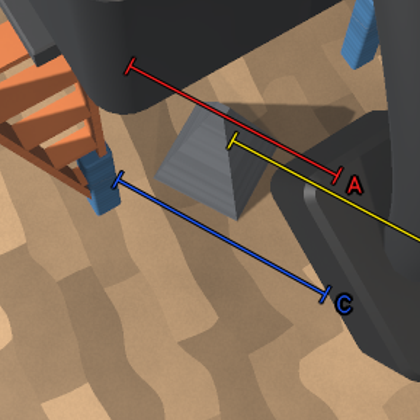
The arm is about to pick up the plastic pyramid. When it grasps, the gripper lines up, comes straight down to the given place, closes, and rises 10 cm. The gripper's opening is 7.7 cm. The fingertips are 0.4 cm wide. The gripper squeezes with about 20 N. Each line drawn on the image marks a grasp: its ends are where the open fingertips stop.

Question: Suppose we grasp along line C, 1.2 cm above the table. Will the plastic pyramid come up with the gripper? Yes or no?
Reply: No
